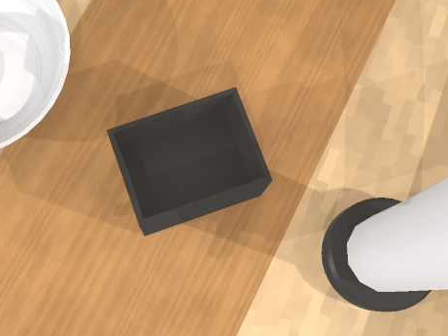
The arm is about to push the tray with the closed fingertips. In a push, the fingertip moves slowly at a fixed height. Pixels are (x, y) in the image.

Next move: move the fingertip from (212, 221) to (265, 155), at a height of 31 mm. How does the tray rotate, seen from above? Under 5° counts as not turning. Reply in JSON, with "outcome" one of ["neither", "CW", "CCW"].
{"outcome": "CCW"}
